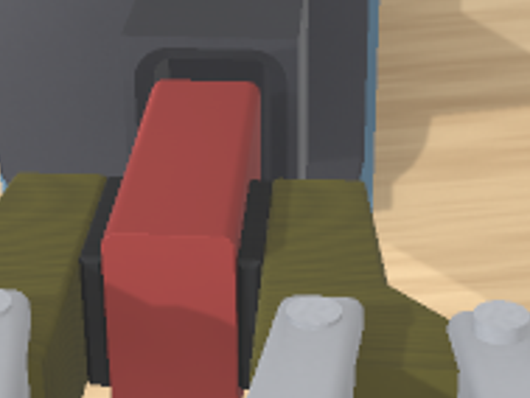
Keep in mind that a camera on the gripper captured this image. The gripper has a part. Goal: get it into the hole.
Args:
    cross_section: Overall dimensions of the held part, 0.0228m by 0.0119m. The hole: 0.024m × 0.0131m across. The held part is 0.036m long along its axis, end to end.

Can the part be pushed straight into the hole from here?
Yes. It's lined up and straight, so guide it straight in.
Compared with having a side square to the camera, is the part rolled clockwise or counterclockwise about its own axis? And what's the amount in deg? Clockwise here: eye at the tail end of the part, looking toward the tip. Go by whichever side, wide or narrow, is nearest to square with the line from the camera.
12° counterclockwise
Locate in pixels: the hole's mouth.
(212, 163)
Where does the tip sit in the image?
(208, 174)
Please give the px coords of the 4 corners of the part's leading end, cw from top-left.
(152, 79), (260, 81), (261, 263), (160, 260)
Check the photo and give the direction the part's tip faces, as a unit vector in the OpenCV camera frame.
[0.01, -0.48, 0.88]
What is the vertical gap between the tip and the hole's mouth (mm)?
3
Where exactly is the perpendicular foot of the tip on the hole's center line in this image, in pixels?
(210, 175)
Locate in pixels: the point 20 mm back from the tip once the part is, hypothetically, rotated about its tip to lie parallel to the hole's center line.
(190, 259)
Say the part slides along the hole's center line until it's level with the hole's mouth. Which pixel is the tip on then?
(211, 161)
